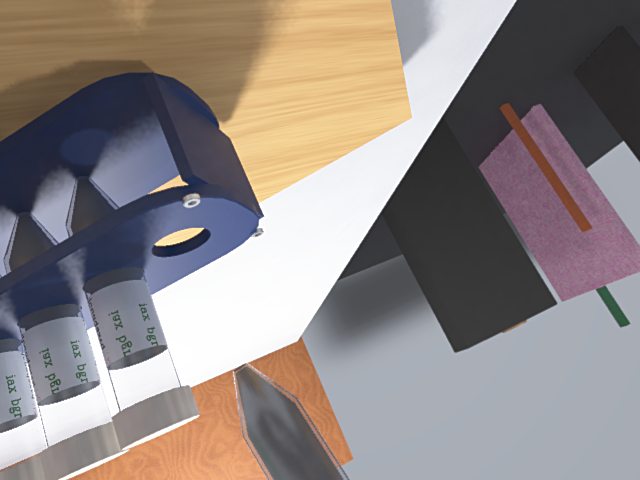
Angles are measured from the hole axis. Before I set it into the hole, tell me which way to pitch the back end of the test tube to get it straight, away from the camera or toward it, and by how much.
Away from the camera by 4°

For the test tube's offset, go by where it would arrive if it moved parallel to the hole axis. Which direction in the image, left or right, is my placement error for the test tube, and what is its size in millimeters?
Right, 2.6 mm

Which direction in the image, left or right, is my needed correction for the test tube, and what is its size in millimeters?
Left, 2.6 mm

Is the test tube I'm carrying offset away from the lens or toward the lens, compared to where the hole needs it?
It's offset away from the lens.

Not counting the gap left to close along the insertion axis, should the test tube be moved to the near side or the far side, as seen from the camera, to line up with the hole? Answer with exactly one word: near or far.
near

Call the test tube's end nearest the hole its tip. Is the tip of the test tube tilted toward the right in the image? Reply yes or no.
no
